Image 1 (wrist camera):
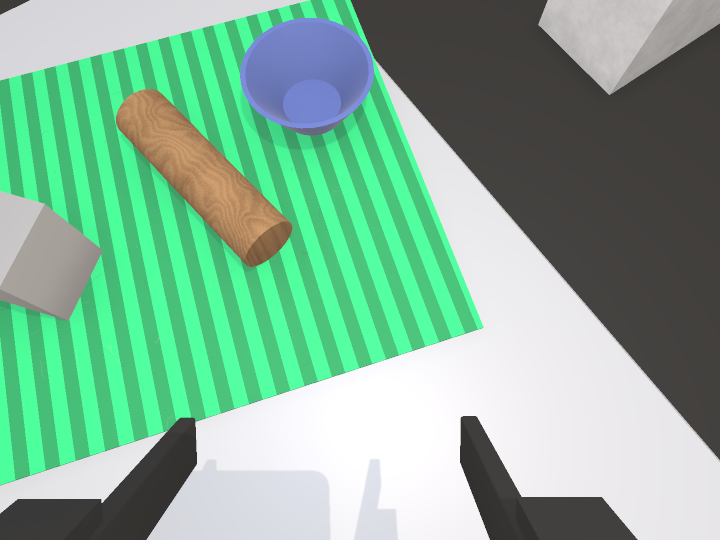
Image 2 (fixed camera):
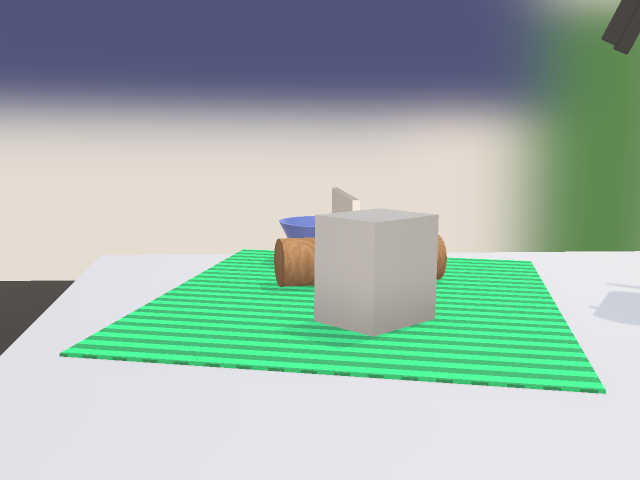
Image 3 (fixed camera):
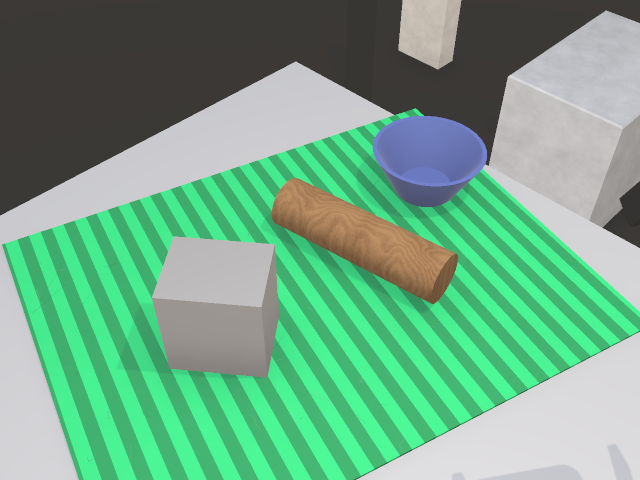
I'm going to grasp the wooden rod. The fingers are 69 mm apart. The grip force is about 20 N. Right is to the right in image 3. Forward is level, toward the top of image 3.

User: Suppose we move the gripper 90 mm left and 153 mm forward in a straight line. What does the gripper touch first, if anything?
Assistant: Nothing
